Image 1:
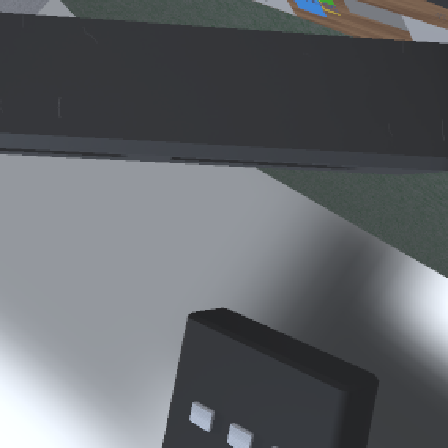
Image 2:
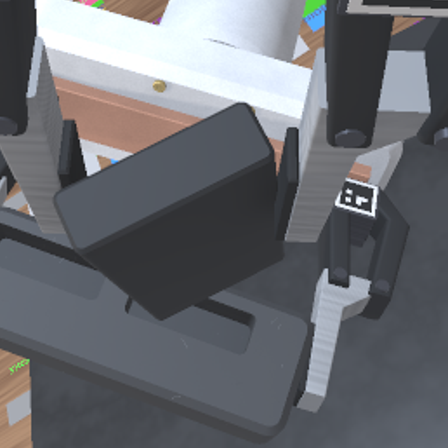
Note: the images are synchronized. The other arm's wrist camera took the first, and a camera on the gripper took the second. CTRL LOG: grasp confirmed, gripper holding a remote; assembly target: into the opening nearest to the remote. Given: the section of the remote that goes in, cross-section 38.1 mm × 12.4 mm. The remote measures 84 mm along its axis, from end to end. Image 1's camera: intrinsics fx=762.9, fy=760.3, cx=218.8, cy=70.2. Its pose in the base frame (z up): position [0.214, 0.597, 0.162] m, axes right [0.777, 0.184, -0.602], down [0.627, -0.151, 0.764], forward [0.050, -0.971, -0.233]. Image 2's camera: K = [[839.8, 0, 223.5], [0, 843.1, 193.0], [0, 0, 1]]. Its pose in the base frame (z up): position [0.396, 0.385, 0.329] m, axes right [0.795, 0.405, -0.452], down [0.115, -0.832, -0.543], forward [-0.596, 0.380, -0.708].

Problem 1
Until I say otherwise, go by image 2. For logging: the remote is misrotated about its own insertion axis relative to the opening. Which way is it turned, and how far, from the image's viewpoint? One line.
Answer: counterclockwise 45.3 degrees
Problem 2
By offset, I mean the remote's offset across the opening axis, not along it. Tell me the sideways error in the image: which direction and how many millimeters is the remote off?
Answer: Right, 4.3 mm
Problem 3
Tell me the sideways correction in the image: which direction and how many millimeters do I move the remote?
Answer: Left, 4.3 mm
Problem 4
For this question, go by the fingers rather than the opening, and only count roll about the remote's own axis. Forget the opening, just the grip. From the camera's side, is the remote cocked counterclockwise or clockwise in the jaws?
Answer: counterclockwise
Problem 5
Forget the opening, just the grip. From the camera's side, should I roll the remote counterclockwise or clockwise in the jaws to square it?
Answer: clockwise
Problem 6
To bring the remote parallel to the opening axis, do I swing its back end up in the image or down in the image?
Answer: up
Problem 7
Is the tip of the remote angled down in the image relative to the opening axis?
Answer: no
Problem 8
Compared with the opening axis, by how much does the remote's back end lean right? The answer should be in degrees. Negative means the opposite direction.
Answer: -9.9
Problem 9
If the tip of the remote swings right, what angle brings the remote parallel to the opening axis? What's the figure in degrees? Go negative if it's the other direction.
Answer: -9.9
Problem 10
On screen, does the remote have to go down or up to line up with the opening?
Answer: Down
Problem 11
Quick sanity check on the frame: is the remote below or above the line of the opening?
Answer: Above
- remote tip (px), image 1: [278, 342]
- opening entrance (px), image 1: [266, 163]
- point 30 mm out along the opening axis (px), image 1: [260, 317]
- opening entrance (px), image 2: [190, 314]
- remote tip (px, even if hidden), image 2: [212, 270]
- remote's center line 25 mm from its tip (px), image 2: [201, 250]
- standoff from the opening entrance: 33.7 mm
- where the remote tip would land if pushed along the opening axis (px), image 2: [204, 303]
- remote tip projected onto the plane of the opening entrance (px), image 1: [285, 163]
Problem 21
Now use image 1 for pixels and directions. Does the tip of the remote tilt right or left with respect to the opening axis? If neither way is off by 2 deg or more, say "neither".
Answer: right
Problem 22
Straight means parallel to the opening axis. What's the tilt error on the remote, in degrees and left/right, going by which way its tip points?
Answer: 8.8° right
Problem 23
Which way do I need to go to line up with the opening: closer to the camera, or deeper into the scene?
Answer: Deeper into the scene.
